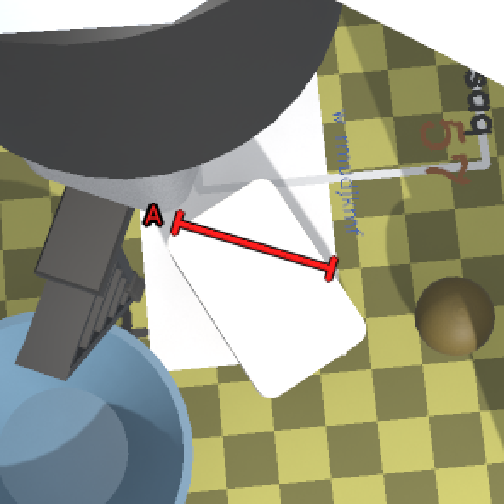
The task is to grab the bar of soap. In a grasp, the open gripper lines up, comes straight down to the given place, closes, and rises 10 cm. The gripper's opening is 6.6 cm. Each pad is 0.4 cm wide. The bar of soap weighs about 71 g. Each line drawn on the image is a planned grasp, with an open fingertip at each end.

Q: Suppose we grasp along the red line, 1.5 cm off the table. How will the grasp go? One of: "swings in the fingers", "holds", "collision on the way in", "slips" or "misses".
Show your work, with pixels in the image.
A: Open fingertips: (177, 222) and (331, 268)
Way in: a finger hits the bar of soap at (332, 272).
Answer: collision on the way in
